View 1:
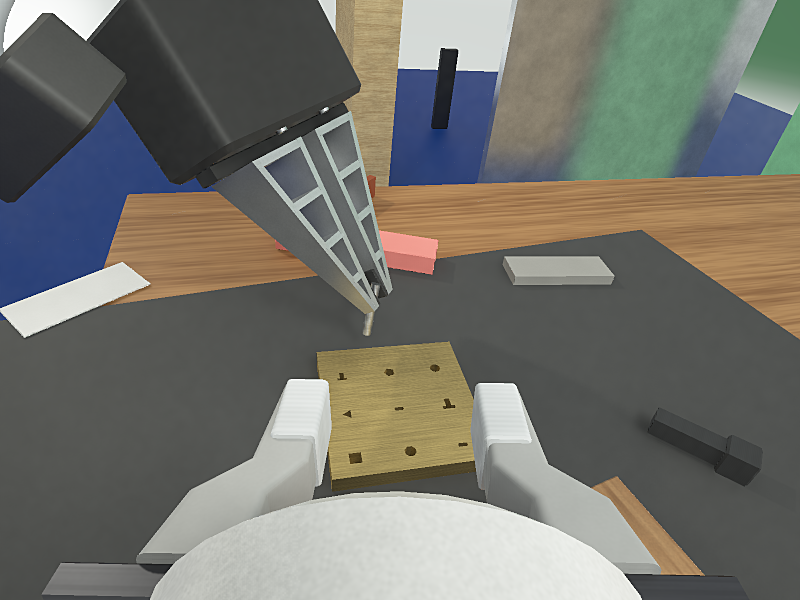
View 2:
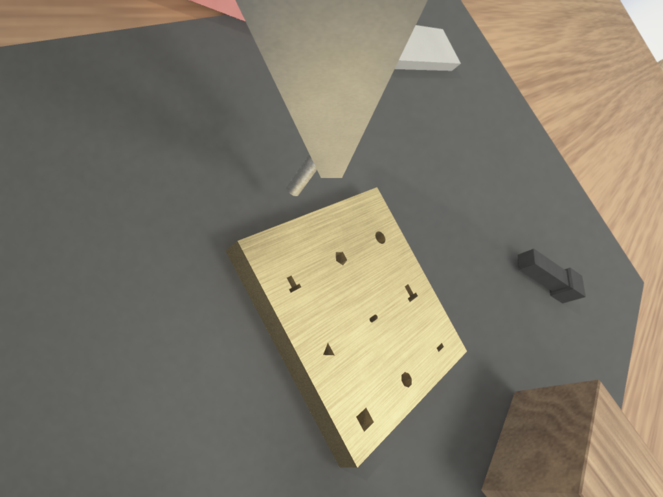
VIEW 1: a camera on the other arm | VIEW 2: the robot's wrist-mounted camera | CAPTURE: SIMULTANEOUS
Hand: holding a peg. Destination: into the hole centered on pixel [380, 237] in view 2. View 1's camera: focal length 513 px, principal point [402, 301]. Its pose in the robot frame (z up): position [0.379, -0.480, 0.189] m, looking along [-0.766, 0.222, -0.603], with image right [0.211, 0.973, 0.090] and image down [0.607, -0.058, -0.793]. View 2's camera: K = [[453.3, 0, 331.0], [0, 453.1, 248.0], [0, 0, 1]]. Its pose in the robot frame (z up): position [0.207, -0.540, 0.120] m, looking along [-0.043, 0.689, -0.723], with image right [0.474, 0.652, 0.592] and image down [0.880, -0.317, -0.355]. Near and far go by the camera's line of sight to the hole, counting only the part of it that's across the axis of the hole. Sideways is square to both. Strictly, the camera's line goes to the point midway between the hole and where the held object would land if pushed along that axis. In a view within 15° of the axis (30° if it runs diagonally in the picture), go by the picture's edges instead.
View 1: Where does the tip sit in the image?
[366, 333]

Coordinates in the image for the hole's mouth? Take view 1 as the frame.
[434, 368]

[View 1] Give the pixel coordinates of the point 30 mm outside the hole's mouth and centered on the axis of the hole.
[443, 322]

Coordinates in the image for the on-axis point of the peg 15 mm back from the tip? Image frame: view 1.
[371, 307]

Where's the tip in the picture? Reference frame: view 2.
[292, 190]

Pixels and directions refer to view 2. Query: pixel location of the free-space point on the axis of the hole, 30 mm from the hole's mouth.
[441, 203]

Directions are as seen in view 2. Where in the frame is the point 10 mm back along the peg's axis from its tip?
[308, 169]

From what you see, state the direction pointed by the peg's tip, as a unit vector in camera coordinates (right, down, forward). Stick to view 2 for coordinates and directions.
[-0.54, 0.63, 0.56]

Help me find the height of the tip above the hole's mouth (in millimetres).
2.4

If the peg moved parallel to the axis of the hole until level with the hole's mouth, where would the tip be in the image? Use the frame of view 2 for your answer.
[288, 194]

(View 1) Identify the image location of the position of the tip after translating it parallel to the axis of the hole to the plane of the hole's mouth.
[366, 337]

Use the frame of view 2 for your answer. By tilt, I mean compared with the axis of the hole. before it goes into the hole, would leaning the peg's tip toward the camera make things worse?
yes

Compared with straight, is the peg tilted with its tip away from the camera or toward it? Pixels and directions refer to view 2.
It's tilted with its tip toward the camera.

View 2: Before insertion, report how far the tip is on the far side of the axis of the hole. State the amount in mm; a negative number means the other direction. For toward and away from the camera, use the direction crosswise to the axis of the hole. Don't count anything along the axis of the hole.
-26.8

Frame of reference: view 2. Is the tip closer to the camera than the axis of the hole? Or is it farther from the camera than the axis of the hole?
closer

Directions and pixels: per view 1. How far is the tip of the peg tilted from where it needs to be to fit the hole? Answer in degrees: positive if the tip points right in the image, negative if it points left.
-5°

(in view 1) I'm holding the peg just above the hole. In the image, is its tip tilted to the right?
No
